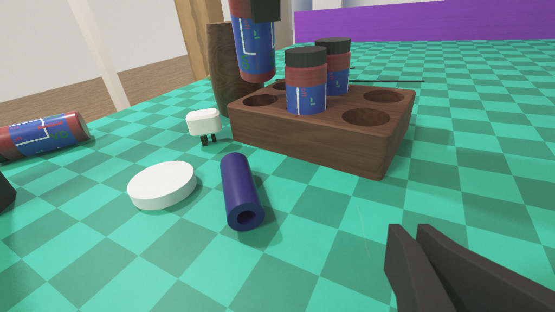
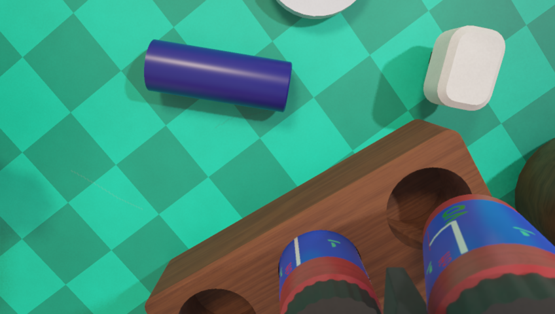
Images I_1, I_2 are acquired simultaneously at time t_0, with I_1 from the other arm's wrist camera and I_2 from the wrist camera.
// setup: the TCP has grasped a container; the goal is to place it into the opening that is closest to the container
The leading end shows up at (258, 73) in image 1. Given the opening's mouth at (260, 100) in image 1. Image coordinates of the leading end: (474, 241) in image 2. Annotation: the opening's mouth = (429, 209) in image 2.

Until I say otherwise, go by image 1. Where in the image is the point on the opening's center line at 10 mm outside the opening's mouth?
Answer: (259, 91)
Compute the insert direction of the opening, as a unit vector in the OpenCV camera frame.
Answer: [0.08, 0.85, 0.53]
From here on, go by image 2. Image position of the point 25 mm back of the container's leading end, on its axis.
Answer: (484, 263)
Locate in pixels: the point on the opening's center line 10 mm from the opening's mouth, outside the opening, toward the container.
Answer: (438, 217)
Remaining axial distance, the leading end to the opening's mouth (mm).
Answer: 27.1 mm
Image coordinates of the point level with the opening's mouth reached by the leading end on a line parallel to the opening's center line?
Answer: (446, 217)
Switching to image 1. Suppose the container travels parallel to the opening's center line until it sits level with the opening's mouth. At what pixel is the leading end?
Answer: (260, 97)
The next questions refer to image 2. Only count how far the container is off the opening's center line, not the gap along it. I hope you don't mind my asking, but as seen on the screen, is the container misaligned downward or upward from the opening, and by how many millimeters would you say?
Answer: Downward, 4.0 mm
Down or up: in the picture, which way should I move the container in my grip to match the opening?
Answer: up
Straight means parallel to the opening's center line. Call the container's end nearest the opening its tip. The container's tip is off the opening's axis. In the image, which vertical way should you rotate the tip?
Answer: Up
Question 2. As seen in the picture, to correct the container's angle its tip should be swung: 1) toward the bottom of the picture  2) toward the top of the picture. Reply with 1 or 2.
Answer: 2
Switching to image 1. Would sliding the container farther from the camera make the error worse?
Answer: Yes
